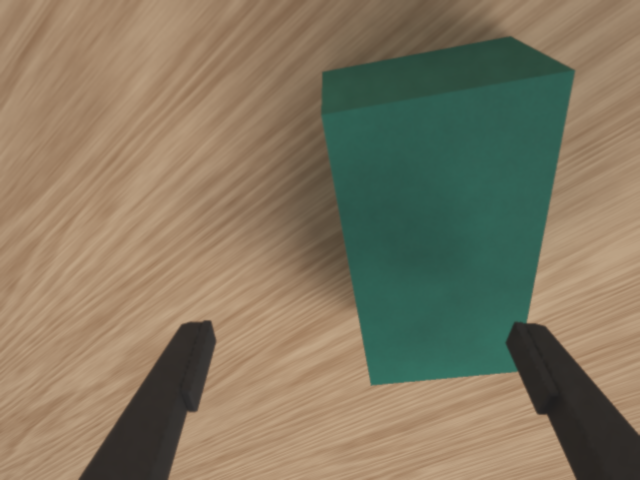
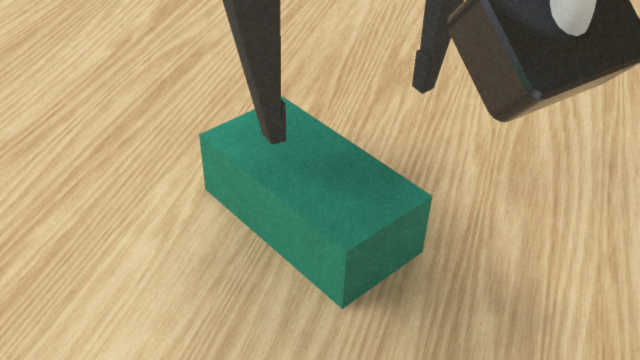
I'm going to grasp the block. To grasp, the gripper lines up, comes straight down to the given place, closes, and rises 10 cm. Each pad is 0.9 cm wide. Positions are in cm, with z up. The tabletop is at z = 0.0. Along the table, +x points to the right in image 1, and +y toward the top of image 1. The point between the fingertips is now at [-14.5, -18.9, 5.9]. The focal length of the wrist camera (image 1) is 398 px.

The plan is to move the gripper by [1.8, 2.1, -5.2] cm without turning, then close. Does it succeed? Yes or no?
Yes

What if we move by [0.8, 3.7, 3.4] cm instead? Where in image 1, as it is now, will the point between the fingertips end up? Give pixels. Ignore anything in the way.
[445, 345]

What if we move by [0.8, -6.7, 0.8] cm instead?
[372, 470]
